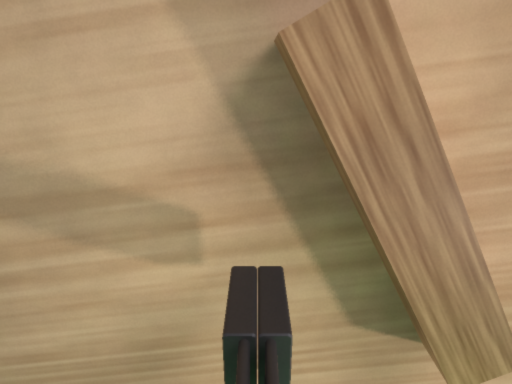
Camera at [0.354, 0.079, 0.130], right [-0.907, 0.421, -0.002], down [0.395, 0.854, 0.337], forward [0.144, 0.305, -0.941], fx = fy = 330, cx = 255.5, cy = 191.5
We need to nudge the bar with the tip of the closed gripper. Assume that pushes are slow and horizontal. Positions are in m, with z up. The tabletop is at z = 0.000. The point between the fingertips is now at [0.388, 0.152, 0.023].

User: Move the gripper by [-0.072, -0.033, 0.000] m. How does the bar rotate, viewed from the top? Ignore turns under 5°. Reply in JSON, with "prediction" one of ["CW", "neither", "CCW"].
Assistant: {"prediction": "CW"}

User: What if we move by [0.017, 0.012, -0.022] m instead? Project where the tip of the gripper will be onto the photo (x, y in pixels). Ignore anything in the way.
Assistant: [234, 294]
